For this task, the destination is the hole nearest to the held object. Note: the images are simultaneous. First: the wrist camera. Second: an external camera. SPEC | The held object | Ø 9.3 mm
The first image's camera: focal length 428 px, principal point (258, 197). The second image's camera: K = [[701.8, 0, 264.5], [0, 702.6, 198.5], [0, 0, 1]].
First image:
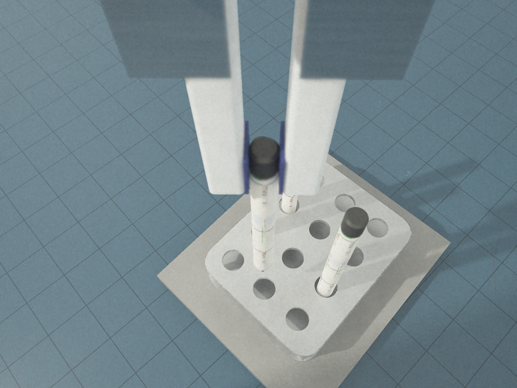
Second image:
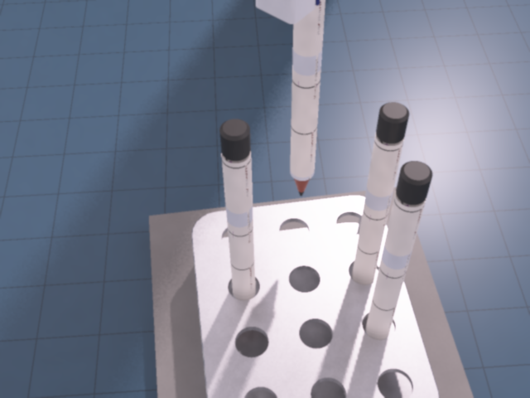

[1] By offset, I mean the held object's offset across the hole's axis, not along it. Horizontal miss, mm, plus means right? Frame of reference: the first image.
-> -1 mm

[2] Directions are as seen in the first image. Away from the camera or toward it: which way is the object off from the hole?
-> away
